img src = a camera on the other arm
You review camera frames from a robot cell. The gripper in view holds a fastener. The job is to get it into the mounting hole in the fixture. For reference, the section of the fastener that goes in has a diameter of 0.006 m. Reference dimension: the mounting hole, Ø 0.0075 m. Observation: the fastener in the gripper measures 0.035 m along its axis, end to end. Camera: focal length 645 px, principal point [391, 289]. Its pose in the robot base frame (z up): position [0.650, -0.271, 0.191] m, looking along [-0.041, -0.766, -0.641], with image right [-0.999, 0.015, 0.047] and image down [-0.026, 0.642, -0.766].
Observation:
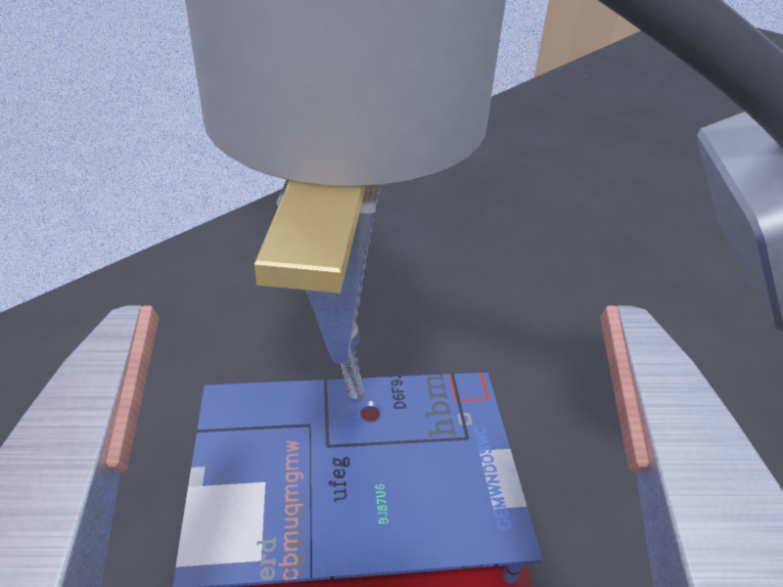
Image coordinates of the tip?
[356, 392]
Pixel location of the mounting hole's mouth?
[370, 412]
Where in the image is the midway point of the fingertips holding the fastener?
[346, 338]
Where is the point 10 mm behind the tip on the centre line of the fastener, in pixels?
[352, 376]
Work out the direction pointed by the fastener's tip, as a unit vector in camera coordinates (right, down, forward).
[0.11, 0.72, 0.68]
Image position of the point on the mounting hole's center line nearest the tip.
[370, 401]
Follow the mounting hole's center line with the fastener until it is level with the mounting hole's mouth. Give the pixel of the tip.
[355, 403]
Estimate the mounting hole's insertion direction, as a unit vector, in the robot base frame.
[0.00, 0.00, -1.00]
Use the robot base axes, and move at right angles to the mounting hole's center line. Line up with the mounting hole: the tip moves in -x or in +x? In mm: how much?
-x, 5.5 mm
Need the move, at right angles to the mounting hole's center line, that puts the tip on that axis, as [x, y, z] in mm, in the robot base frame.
[-5.5, 3.9, 0.0]
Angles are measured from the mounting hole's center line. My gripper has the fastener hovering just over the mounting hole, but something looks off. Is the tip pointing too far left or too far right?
Too far right.
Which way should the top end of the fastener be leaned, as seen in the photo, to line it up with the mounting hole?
Right
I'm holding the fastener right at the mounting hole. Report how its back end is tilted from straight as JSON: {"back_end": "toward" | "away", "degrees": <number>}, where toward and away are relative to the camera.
{"back_end": "toward", "degrees": 3.5}
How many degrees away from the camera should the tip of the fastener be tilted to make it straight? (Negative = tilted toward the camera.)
-3.5°
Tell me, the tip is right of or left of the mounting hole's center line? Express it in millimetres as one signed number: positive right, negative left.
-5.6
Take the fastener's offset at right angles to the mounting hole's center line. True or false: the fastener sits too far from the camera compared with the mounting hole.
True
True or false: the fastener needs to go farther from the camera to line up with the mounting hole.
False
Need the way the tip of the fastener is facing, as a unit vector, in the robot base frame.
[-0.16, -0.06, -0.99]
